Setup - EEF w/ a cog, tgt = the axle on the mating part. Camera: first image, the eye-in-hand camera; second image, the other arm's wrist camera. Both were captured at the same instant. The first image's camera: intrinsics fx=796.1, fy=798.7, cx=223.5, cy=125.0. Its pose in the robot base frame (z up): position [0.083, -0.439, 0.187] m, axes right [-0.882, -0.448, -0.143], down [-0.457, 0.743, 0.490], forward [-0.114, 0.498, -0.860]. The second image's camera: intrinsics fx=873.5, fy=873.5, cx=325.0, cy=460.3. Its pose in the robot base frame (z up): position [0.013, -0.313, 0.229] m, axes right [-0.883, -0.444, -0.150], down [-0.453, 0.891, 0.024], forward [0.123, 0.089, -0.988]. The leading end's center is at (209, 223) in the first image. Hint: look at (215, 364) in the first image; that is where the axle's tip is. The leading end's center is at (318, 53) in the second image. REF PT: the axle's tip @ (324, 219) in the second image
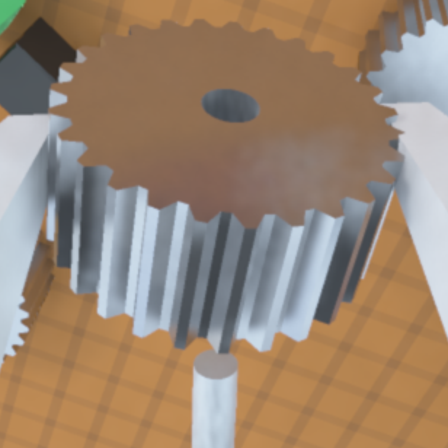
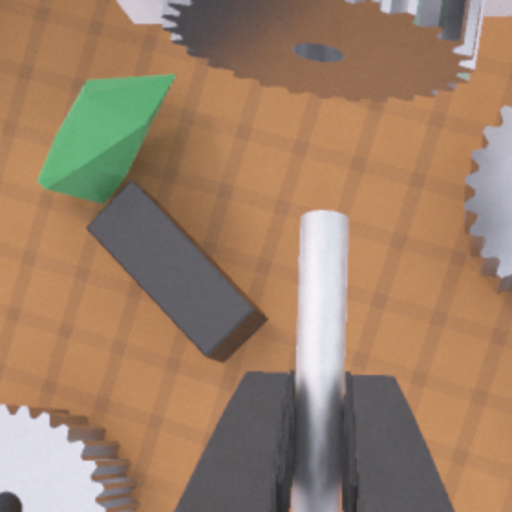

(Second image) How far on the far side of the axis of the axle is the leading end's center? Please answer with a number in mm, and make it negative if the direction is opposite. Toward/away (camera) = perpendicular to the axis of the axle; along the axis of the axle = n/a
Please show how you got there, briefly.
The second image: leading end at (318, 53), axle at (324, 219)
The first image: leading end at (209, 223), axle at (215, 364)
Let g be the gap along the axis, d the offset away from the second image's camera, and s the offset to the right in the second image
s ≈ -1.8 mm
In the second image it looks 26.9 mm out along the axis: 0.94 g - 0.34 d = 26.9
In the first image it looks 22.0 mm out along the axis: 0.76 g + 0.65 d + 0.03 s = 22.0
Solving: g = 28.7 mm, d = 0.3 mm
So: 0.3

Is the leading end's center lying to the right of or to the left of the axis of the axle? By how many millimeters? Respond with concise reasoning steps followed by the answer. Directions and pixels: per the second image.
Leading end at (318, 53), axle at (324, 219)
Gap along the axis ≈ 28.8 mm
Pushed straight on, it lands at (313, 219)
Its miss has a component of 11.1 px to the left
Scale that way ≈ 6.04 px/mm
Offset = 11.1 / 6.04 = 1.8 mm
So: left, 1.8 mm

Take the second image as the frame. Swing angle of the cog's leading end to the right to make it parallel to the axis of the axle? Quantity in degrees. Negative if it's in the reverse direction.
6

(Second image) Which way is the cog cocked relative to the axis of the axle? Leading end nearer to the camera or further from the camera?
further
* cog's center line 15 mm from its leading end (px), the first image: (222, 151)
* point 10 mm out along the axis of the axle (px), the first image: (217, 318)
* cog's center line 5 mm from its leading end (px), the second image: (322, 22)
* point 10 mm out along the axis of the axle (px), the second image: (326, 160)
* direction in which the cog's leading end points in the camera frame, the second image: [-0.14, 0.98, 0.12]
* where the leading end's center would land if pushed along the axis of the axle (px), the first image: (205, 362)
